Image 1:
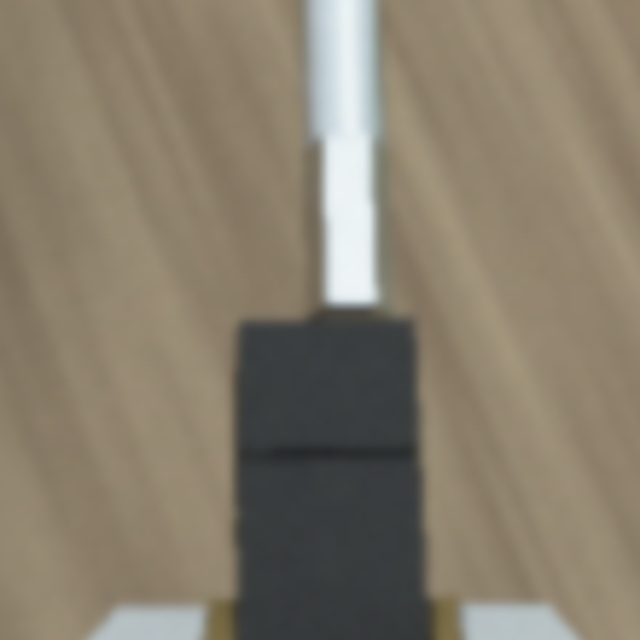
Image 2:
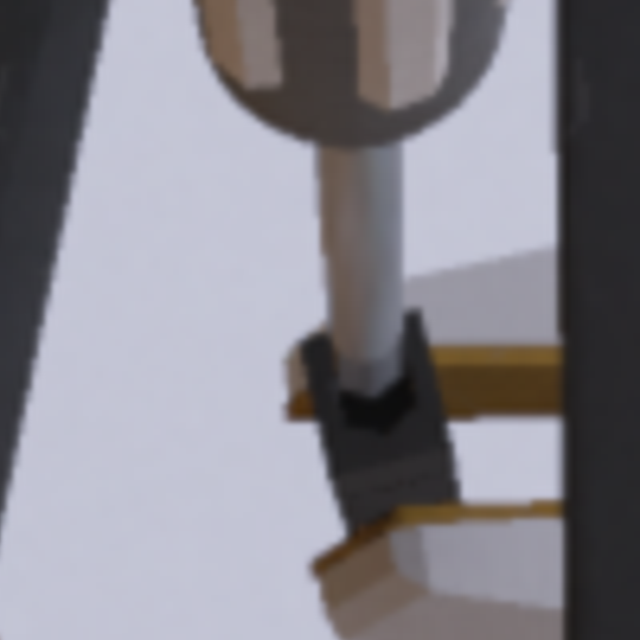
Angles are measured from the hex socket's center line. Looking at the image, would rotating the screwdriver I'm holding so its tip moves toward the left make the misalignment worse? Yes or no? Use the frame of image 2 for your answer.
Yes
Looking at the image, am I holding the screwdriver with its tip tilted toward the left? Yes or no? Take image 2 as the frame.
Yes
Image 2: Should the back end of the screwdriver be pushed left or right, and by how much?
Left, 3°
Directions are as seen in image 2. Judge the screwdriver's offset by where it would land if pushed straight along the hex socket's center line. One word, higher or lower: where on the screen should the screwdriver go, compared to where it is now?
lower
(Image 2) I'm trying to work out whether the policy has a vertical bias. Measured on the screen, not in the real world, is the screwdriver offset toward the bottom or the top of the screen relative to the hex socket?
Top
